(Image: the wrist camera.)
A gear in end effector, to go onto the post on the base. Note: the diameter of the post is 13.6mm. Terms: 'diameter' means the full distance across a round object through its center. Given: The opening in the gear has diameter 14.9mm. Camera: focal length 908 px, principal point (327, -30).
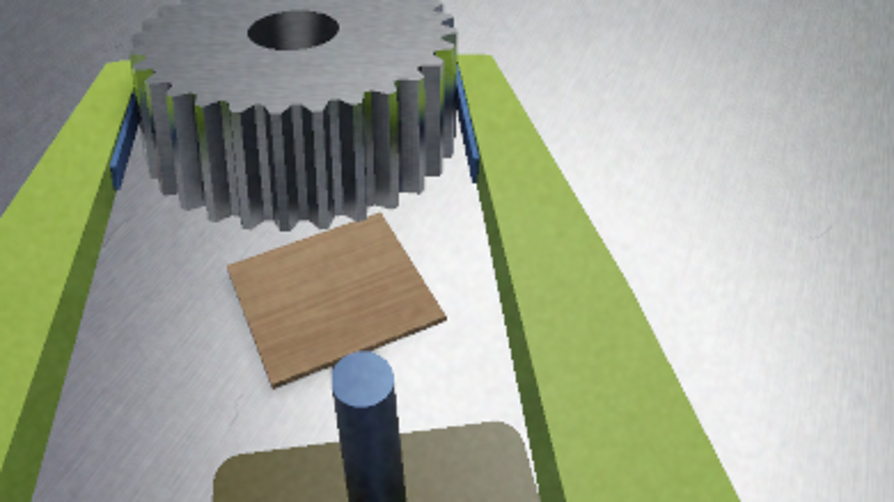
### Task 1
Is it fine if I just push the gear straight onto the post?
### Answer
Not yet. Swing the gear's back end 4° to the left and 6° nearer to the camera, pivoting on its bottom. Move the gear 5.5 mm to the right and 5.9 mm further from the camera. Then slide it straight on.

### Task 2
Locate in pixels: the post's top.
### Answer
(362, 378)

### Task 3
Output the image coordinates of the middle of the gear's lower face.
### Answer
(300, 133)

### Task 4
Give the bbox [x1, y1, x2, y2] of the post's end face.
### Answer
[330, 351, 394, 406]

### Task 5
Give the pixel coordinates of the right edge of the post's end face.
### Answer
(393, 373)

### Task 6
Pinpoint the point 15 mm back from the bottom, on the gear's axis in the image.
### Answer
(295, 54)

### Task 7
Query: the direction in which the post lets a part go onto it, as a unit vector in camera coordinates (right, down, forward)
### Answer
[0.10, 0.88, 0.47]

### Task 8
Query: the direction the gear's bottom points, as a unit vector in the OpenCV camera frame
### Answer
[0.05, 0.93, 0.37]

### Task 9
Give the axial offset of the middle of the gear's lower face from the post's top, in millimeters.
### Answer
71.5 mm

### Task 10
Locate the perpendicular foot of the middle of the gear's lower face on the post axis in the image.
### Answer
(329, 108)

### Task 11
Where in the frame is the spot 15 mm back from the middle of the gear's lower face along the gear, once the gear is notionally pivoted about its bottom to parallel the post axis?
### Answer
(289, 59)

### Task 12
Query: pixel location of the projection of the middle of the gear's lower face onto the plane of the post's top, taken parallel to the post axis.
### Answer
(339, 406)
